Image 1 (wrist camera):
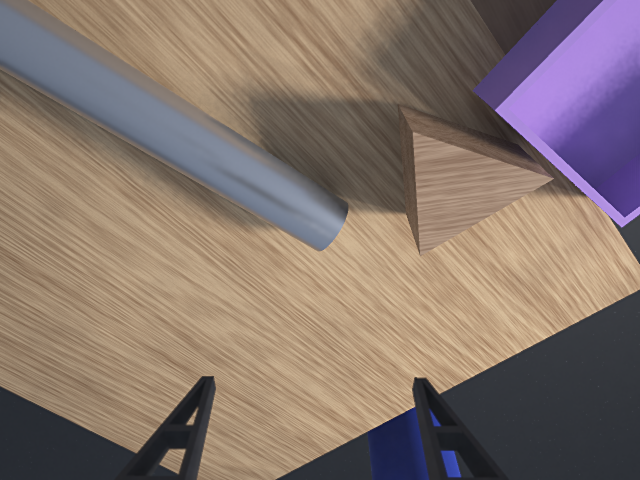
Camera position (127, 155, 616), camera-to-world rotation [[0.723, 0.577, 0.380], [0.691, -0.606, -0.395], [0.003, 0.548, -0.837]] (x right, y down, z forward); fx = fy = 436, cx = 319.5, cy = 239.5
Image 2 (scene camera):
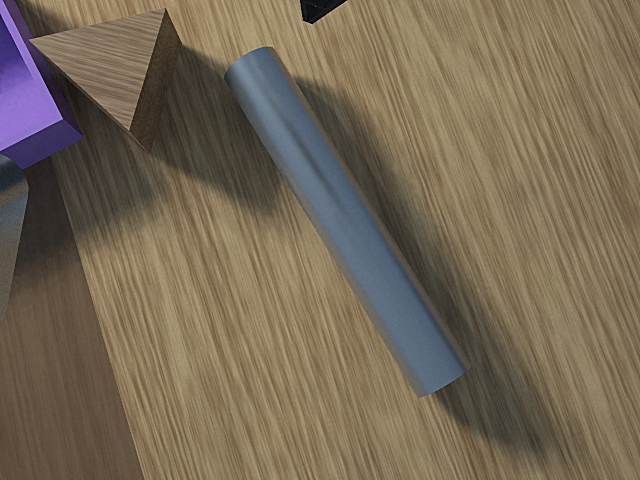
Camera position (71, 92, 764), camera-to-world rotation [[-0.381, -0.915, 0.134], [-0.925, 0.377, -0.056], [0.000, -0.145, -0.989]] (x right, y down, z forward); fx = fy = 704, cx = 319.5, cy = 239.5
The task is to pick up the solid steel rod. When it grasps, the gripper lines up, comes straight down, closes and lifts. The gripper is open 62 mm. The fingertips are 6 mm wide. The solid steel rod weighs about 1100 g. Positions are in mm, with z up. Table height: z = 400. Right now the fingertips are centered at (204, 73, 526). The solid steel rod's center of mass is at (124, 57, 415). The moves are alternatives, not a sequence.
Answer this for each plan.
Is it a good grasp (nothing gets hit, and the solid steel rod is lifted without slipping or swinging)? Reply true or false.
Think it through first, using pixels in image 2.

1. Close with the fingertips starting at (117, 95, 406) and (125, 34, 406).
Open fingertips: (280, 261) and (384, 201)
Their height above the table: 6 mm
Way in: clear.
The fingers overlap it by 24 mm from their tips.
Width at the pads: 30 mm
Once gripped, the pads press on it head-on.
Weight: about 1100 g
Center of mass: (343, 218), 2 mm horizontally from the middle of where it's gripped
The pads can hold that.
Answer: true

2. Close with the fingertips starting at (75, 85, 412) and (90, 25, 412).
Open fingertips: (329, 329) and (429, 256)
Their height above the table: 12 mm
Way in: clear.
The fingers overlap it by 19 mm from their tips.
Width at the pads: 31 mm
Once gripped, the pads press on it about 5° from head-on.
Weight: about 1100 g
Center of mass: (343, 218), 41 mm horizontally from the middle of where it's gripped
That's more twist than the pads can resist.
Answer: false

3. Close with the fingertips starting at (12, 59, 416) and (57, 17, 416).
Open fingertips: (429, 431) and (471, 310)
Their height above the table: 16 mm
Way in: clear.
The fingers overlap it by 15 mm from their tips.
They meet a corner or a slope.
That's too steep for friction to hold.
Answer: false

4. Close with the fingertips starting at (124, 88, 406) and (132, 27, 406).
Open fingertips: (287, 244) and (390, 185)
Their height above the table: 6 mm
Way in: clear.
The fingers overlap it by 25 mm from their tips.
Width at the pads: 30 mm
Once gripped, the pads press on it head-on.
Weight: about 1100 g
Center of mass: (343, 218), 4 mm horizontally from the middle of where it's gripped
The pads can hold that.
Answer: true

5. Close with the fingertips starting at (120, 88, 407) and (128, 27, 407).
Open fingertips: (290, 251) and (393, 191)
Their height above the table: 7 mm
Way in: clear.
The fingers overlap it by 23 mm from their tips.
Width at the pads: 30 mm
Once gripped, the pads press on it head-on.
Weight: about 1100 g
Center of mass: (343, 218), 0 mm horizontally from the middle of where it's gripped
The pads can hold that.
Answer: true

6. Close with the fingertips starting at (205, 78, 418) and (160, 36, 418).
Open fingertips: (244, 88) and (355, 137)
Their height above the table: 18 mm
Way in: a finger hits the solid steel rod at (244, 75).
Answer: false
